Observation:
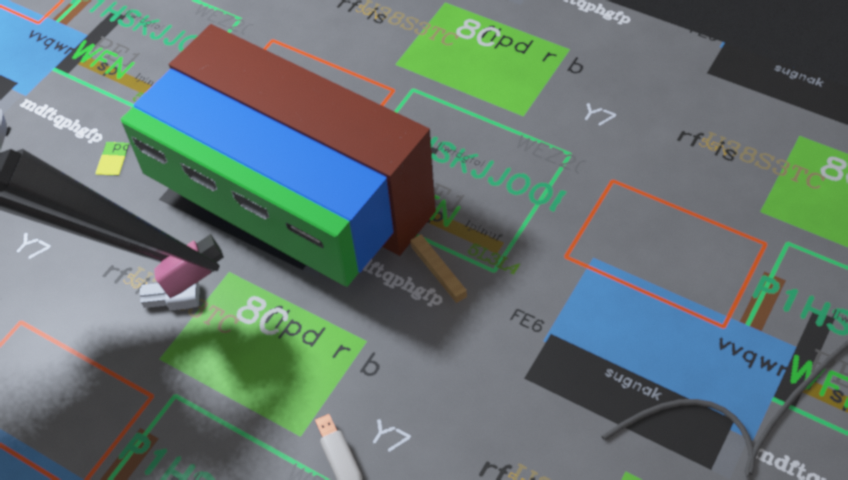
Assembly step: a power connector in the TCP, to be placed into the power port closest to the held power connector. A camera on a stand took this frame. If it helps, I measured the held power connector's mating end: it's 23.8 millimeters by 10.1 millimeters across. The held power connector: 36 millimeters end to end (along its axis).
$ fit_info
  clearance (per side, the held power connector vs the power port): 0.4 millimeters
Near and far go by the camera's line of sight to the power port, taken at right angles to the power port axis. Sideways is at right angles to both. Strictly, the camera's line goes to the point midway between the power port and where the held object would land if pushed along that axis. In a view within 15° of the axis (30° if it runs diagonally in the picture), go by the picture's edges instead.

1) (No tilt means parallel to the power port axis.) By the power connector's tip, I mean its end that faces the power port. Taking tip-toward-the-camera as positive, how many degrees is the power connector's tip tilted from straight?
24 degrees
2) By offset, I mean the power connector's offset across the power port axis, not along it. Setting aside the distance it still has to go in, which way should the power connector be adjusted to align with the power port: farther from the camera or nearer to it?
Farther
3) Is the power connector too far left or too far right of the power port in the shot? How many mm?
Right, 1.3 mm
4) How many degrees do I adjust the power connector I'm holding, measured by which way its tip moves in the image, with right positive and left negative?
-14°
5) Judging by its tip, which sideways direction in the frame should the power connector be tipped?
Left
